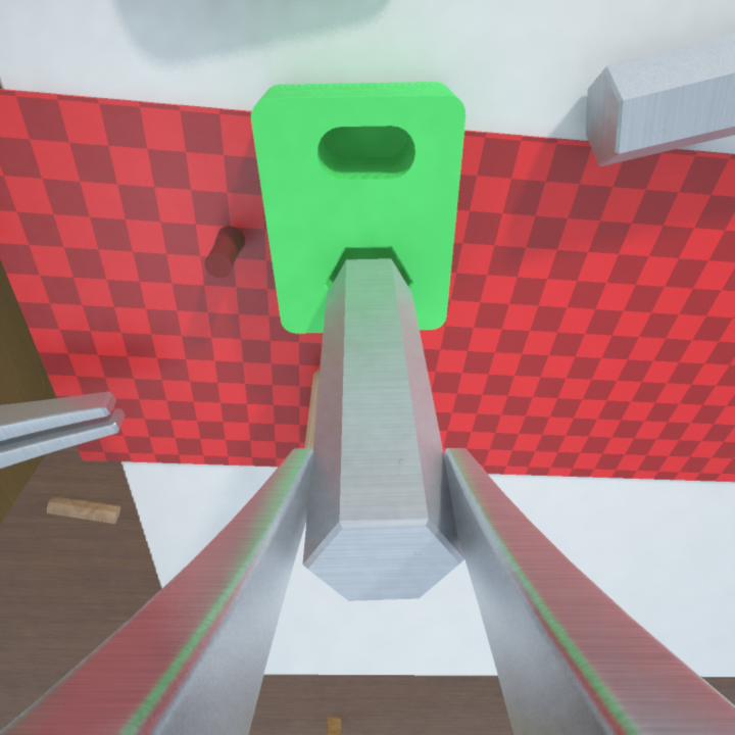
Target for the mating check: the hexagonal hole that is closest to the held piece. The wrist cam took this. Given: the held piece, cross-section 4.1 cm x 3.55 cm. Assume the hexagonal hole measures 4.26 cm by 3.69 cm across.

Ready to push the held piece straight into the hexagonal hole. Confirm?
Yes. It's lined up and straight, so slide it straight in.
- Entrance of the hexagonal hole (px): (368, 284)
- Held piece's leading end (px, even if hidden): (369, 292)
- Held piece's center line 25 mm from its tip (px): (370, 319)
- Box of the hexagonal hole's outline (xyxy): [327, 248, 409, 316]
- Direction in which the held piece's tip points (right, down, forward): [-0.03, -0.61, 0.79]
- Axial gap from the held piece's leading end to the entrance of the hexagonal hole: 8 mm
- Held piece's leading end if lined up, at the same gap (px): (369, 291)
